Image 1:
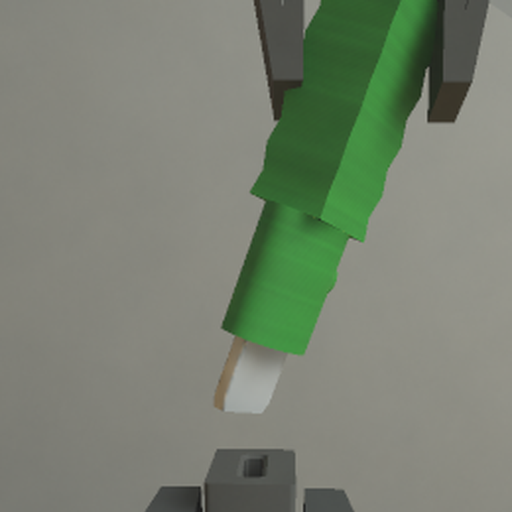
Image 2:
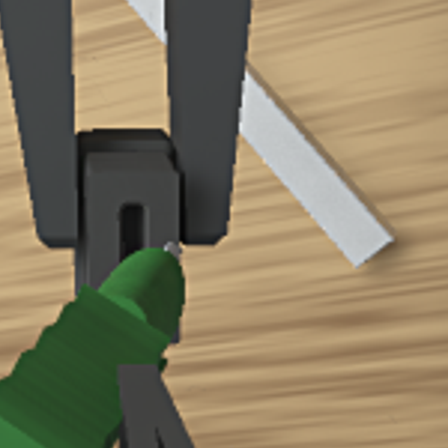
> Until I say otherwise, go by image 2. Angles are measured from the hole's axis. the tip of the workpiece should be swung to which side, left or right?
left
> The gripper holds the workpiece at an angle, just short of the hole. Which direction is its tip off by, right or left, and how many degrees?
Right, 19.2 degrees
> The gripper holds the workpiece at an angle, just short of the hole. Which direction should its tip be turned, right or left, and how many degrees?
Left, 19.2 degrees
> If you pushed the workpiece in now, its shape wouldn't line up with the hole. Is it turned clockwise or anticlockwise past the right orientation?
It's turned clockwise past it.
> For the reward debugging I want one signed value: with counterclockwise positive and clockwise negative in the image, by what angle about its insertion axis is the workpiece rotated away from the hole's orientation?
-27.7°
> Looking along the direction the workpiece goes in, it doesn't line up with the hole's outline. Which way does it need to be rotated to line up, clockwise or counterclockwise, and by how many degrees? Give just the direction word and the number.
counterclockwise 27.7
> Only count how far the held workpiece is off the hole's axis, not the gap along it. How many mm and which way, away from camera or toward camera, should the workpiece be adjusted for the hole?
1.6 mm toward the camera.
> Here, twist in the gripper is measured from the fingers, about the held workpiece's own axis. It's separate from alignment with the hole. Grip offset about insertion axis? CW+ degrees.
+27.7°
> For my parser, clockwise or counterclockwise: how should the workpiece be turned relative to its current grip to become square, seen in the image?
counterclockwise
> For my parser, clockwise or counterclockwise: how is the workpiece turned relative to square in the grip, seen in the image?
clockwise
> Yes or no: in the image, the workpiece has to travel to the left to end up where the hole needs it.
Yes
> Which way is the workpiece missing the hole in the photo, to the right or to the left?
It's missing it to the right.
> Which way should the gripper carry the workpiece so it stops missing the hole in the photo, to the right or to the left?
It should carry it to the left.
